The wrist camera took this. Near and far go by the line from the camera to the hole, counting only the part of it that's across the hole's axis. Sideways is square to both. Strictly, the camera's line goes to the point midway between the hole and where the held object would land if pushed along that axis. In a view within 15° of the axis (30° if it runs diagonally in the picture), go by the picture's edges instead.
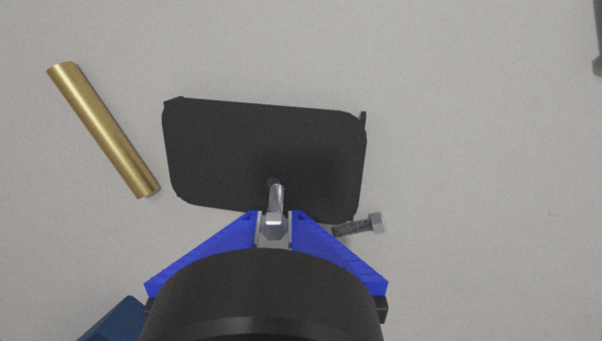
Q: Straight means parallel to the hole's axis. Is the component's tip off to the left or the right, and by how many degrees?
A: The left, 15°
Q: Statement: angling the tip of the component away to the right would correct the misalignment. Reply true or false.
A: true
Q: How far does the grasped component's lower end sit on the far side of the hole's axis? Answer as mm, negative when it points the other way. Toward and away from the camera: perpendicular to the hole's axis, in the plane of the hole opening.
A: -4.1
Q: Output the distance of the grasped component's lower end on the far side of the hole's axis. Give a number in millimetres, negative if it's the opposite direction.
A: -4.1
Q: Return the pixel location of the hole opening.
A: (272, 184)
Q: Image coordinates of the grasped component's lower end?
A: (277, 188)
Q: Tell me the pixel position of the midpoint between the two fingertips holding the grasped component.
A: (275, 213)
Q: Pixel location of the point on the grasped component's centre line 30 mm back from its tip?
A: (274, 224)
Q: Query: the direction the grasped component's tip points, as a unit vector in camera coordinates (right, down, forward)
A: [-0.02, -0.55, 0.83]
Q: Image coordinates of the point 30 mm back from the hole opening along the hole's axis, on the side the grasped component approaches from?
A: (257, 209)
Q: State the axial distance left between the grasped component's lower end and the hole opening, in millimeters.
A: 8.7 mm
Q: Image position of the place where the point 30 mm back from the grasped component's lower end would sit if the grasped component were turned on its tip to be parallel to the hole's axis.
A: (261, 216)
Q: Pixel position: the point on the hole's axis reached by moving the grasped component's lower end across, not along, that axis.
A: (268, 190)
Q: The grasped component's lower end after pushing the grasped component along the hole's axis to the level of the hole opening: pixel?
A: (280, 182)
